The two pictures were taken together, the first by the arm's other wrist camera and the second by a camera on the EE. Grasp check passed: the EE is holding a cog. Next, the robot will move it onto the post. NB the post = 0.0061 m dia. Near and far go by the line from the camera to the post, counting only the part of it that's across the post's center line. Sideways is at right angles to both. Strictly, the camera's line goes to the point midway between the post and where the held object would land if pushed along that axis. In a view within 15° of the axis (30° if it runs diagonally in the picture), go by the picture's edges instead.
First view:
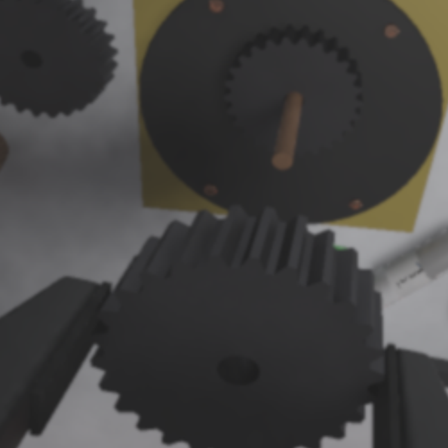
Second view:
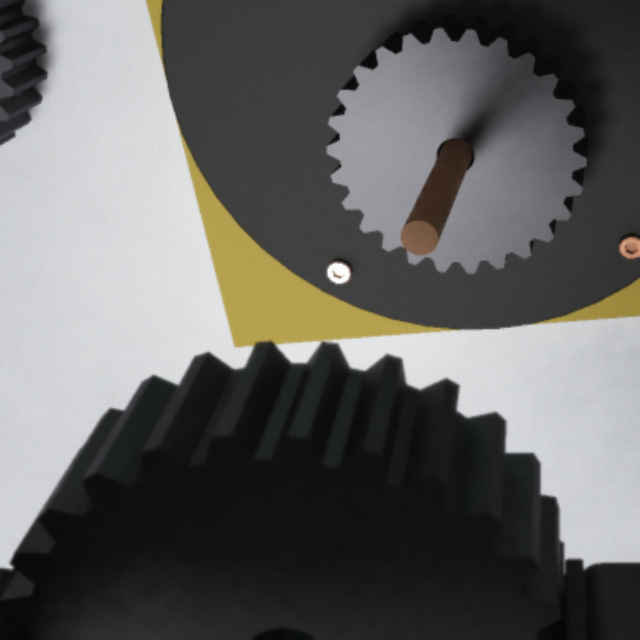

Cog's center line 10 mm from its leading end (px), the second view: [293, 631]
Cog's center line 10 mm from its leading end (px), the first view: [242, 357]
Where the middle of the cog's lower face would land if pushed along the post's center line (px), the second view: [422, 278]
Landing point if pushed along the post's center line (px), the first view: [286, 142]
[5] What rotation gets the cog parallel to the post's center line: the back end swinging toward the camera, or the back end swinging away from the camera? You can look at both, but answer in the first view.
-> Away
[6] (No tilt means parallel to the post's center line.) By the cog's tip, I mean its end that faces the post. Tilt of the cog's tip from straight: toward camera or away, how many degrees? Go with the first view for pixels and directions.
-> Away, 5°
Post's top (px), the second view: [419, 238]
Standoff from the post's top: 5.7 cm
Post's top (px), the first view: [282, 161]
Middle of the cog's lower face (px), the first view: [254, 311]
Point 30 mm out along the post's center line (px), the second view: [374, 340]
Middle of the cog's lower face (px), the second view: [317, 545]
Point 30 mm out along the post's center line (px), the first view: [268, 234]
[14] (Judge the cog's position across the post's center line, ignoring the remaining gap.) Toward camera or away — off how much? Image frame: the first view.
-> 7 mm toward the camera.
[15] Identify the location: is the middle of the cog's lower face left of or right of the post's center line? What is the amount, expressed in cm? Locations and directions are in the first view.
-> 0.0 cm
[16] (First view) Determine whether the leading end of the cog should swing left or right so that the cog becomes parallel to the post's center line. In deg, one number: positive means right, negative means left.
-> -4
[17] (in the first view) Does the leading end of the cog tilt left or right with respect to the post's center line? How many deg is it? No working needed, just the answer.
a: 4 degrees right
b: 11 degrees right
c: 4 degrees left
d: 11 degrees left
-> a
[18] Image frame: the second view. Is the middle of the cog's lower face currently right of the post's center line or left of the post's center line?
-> Right
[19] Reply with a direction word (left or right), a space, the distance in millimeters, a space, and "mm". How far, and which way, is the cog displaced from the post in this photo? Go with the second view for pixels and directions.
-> right 3 mm
